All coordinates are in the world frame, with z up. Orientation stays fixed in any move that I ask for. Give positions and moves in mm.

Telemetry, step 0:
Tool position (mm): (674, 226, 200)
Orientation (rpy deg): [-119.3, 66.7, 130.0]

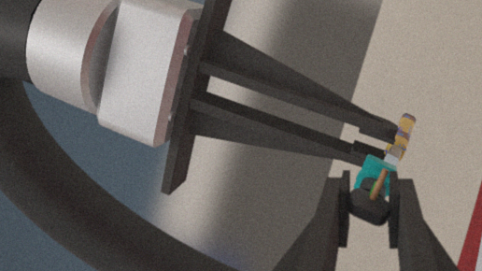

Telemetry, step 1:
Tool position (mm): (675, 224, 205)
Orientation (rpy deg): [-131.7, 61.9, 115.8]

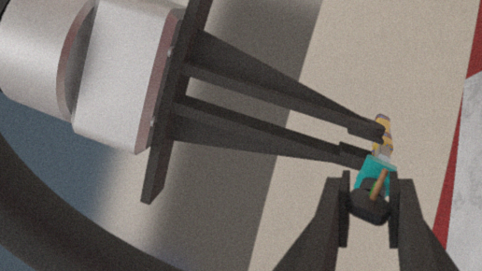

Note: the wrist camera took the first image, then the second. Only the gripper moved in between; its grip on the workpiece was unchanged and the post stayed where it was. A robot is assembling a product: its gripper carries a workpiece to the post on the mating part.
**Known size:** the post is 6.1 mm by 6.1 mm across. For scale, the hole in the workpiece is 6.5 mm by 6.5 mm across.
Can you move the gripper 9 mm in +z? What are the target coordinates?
(675, 224, 214)
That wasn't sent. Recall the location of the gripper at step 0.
(674, 226, 200)
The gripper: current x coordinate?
675
